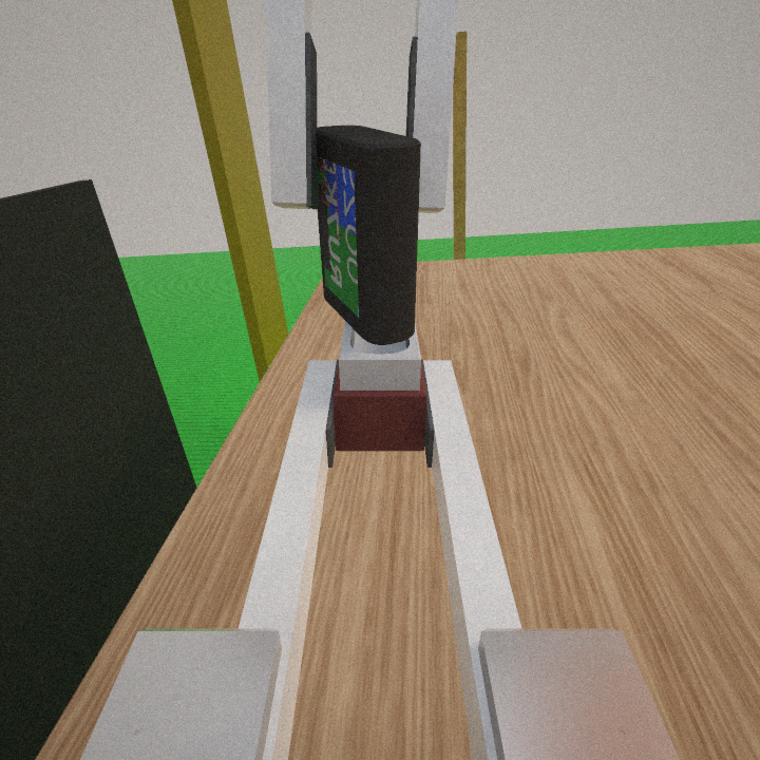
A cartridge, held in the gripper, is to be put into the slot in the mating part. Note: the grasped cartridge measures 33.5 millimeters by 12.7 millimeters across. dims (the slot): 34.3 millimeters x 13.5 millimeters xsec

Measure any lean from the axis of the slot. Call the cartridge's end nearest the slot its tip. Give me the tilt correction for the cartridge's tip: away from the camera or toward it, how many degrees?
Toward the camera, 4°
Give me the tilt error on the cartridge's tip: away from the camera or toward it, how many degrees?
Away from the camera, 4°
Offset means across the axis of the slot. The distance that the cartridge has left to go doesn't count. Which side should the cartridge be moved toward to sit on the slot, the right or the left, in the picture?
right
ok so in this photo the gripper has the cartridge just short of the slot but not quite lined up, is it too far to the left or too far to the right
too far to the left
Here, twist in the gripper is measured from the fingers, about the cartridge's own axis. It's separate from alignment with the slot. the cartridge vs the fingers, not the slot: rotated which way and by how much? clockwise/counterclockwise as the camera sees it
counterclockwise, 26°
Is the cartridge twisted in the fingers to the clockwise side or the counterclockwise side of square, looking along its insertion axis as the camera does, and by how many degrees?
the counterclockwise side, 26 degrees
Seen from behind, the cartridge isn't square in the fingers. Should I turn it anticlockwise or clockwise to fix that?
clockwise
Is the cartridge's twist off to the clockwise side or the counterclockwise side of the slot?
counterclockwise
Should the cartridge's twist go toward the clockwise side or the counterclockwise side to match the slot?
clockwise
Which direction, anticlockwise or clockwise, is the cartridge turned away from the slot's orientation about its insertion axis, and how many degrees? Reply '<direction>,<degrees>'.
anticlockwise,26
